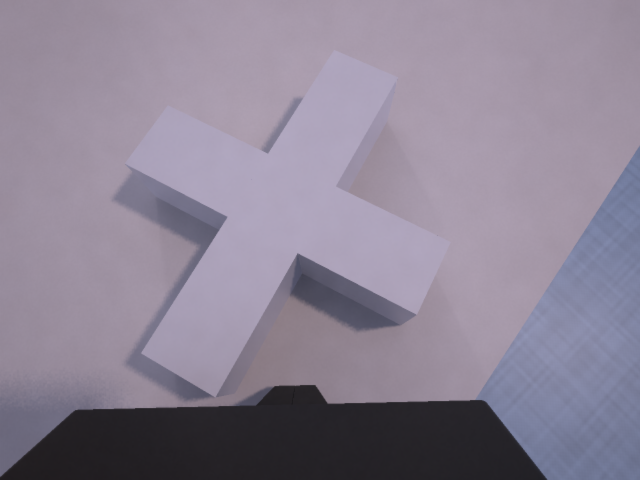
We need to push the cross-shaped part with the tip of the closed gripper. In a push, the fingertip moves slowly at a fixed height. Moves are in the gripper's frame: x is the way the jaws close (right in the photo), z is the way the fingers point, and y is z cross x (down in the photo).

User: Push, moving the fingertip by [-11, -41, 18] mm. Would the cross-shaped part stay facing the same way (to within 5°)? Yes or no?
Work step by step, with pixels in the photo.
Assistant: The push goes from [295, 391] to [265, 264].
In the photo, it goes mostly up.
The center of mass is at [285, 216]. Projected to the push's height, it's at [288, 225].
The push's line passes left of the center of mass.
Pushing up, left of the center of mass, turns it clockwise.
Answer: No
